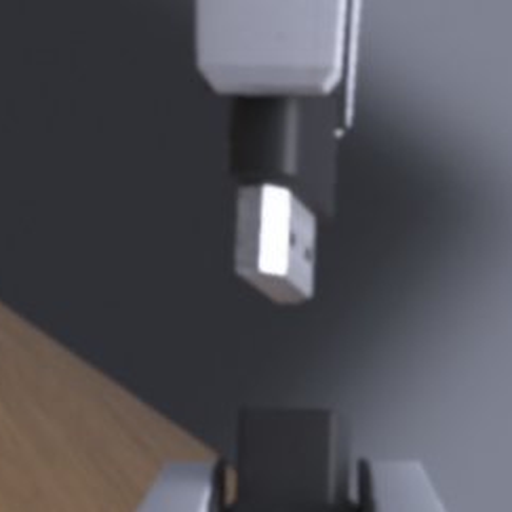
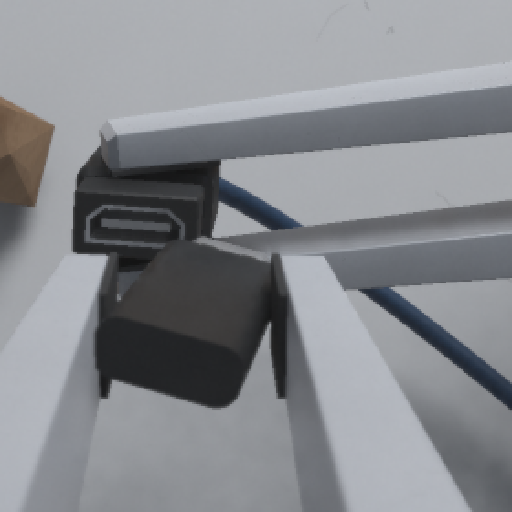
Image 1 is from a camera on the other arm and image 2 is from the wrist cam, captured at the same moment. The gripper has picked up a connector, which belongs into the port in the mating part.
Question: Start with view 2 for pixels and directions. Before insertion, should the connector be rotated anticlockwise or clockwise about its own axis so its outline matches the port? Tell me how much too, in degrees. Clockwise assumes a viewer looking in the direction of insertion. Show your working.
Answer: Across its tip, its midline runs from (185, 246) to (275, 270)
Matched to the port, that would run from (184, 253) to (276, 263)
So it's rolled about 9° clockwise
=> Anticlockwise, 9°

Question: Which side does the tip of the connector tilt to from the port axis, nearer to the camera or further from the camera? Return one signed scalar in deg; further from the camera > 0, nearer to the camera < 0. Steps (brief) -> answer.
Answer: Tip at (230, 258)
30 mm back along its center line: (191, 321)
If it were straight, that would be at (218, 322)
The difference has a component of 8.3 px further from the camera
At about 7.5 px/mm, that's 8.3 / 7.5 = 1.1 mm
Its rear end leans asin(1.1 / 30) = 2° that way, so its tip points nearer to the camera
=> -2

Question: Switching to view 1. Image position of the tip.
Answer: (277, 287)

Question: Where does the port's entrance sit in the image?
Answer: (298, 411)

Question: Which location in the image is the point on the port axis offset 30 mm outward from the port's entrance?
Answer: (306, 150)

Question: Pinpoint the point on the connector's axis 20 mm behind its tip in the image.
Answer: (285, 103)

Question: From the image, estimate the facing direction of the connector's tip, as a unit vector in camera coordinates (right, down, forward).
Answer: [-0.04, 0.99, -0.15]

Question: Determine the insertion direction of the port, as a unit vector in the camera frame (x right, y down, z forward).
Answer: [-0.03, 1.00, -0.04]

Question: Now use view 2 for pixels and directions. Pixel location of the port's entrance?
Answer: (135, 226)

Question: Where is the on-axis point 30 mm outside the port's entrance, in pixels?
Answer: (108, 280)

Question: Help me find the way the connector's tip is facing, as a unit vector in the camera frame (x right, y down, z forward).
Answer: [0.19, -0.20, 0.96]

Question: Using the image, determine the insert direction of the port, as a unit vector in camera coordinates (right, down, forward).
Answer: [0.07, -0.20, 0.98]

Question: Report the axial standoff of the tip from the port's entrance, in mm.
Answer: 12.3 mm

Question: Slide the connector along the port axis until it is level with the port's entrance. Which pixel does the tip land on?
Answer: (234, 237)

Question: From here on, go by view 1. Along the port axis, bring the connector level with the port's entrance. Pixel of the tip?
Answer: (273, 406)
